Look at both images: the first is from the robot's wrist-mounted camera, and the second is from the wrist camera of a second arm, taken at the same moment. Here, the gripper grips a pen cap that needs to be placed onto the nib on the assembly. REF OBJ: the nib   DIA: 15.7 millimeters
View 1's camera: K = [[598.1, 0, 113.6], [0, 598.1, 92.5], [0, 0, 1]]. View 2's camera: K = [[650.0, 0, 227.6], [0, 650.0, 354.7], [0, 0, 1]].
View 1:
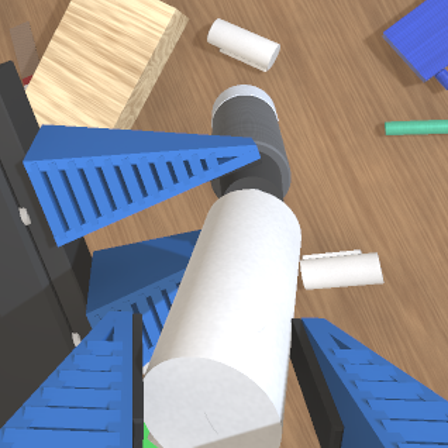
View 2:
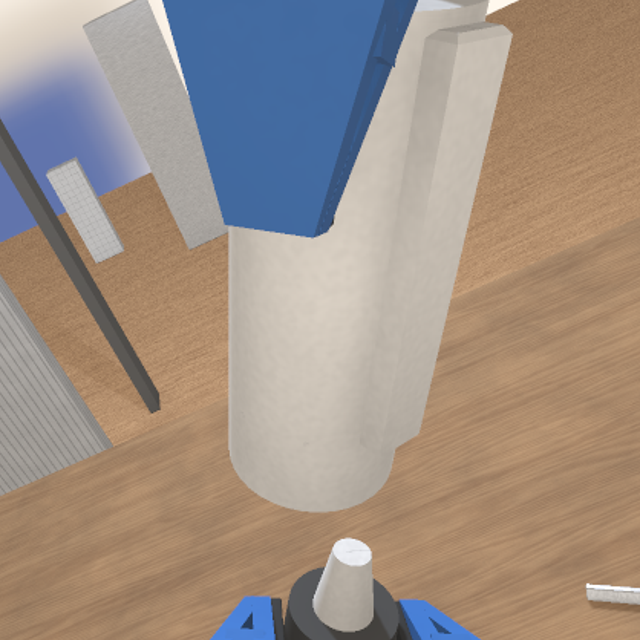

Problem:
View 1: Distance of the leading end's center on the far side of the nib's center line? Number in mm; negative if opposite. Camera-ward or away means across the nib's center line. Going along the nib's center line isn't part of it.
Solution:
-6.5

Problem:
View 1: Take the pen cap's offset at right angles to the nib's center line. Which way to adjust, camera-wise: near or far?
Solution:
Far.

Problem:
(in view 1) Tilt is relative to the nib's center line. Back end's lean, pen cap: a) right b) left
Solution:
b

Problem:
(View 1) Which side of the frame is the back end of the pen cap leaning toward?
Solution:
Left

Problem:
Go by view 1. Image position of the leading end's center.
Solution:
(252, 231)

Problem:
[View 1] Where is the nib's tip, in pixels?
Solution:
(254, 224)

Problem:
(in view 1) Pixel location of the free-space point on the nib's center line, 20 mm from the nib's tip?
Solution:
(260, 276)

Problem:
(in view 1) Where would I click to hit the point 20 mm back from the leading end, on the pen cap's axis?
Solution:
(237, 292)

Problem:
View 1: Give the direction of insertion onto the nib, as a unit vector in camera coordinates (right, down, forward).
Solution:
[0.17, -0.30, 0.94]

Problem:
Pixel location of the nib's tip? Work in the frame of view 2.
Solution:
(352, 551)

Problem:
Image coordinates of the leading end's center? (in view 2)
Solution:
(309, 450)

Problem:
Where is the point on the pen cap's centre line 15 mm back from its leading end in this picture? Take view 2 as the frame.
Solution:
(320, 343)

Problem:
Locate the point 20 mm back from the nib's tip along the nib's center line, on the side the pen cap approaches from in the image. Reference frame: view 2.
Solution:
(374, 414)

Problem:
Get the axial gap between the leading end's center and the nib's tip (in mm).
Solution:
14.3

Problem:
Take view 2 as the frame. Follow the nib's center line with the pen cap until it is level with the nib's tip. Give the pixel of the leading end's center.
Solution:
(298, 545)

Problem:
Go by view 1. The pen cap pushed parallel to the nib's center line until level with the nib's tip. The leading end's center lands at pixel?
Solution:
(249, 197)

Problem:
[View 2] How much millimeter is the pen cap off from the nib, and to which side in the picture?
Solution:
6.5 mm to the left
